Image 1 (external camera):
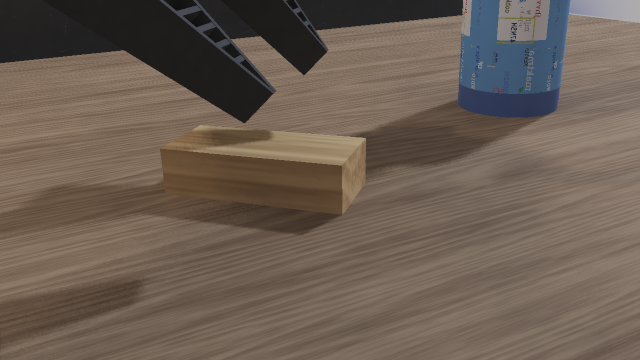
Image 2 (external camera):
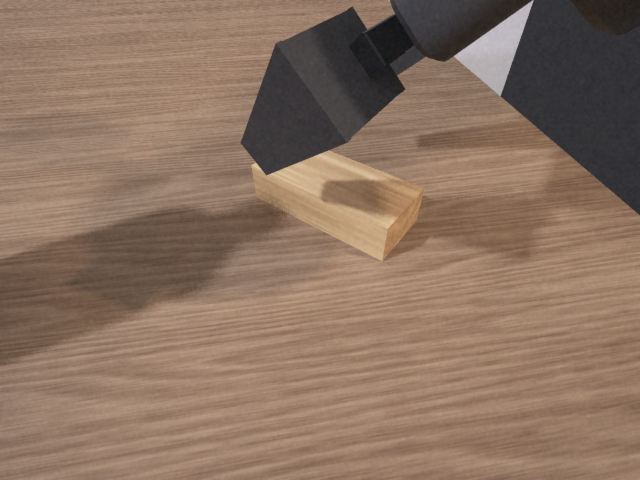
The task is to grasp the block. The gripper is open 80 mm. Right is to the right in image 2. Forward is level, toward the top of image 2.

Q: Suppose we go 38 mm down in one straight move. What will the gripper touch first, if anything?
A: Nothing
